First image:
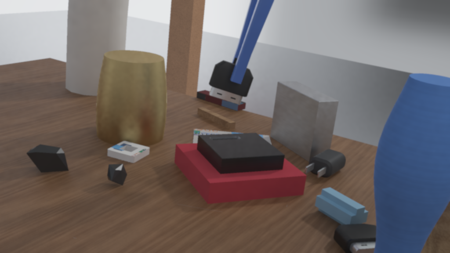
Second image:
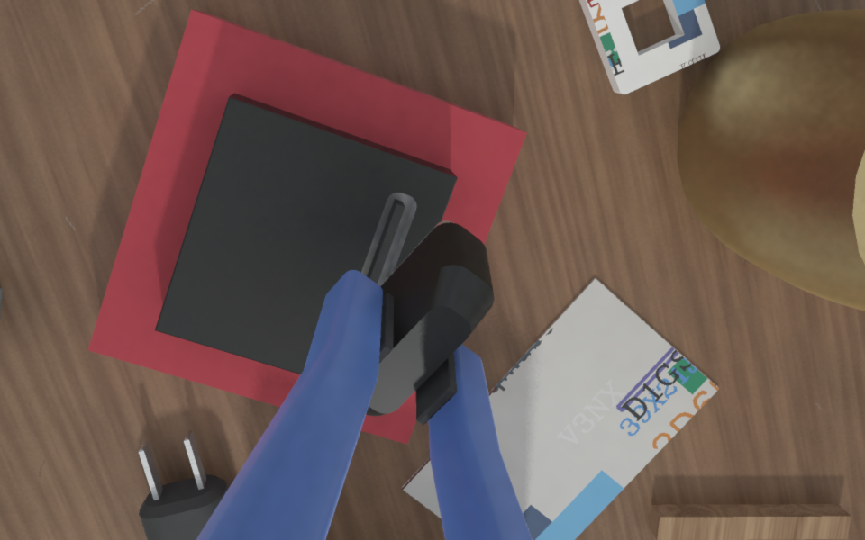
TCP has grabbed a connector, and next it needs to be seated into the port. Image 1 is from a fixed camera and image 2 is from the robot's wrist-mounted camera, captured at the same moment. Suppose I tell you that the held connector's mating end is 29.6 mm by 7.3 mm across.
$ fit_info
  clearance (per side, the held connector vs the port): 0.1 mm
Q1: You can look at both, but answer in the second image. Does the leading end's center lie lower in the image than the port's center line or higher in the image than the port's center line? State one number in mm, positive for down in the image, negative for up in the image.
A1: -3

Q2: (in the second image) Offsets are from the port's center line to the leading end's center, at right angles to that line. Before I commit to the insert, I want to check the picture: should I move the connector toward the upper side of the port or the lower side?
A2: Move it toward the lower side in the picture.

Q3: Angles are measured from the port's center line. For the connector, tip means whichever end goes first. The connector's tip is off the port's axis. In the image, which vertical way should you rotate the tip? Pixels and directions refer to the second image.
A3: Down

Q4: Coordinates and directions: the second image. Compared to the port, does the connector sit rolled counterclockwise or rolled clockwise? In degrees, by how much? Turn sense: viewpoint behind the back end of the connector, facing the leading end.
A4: clockwise, 19°

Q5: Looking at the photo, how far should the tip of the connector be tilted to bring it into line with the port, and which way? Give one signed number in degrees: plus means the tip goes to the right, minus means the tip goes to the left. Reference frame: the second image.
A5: -5°

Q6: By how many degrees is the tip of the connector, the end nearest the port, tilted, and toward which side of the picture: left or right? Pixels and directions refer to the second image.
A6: 5° to the right

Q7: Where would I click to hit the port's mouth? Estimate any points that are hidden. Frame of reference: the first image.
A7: [225, 137]

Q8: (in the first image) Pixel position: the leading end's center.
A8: [224, 99]

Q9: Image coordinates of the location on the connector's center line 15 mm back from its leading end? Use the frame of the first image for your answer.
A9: [229, 83]

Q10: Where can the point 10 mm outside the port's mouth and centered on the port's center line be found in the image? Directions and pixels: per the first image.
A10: [226, 127]

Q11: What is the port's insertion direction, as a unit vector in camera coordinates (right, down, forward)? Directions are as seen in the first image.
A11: [-0.10, 0.94, 0.32]

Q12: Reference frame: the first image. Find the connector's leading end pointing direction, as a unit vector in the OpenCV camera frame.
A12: [-0.32, 0.92, 0.22]

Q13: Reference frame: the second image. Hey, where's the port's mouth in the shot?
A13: [385, 250]

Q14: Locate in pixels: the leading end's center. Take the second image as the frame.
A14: [412, 275]

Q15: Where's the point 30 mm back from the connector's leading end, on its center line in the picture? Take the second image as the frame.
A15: [412, 352]

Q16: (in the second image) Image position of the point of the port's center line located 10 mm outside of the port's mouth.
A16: [387, 260]

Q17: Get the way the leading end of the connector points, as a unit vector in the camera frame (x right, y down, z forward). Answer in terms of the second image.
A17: [-0.02, -0.46, 0.89]

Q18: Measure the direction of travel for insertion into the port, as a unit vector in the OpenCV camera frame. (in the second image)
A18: [-0.11, -0.24, 0.96]

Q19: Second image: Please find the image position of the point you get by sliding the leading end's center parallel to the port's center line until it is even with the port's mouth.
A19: [398, 238]

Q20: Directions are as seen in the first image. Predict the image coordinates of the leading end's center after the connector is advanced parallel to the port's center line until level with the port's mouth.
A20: [220, 137]
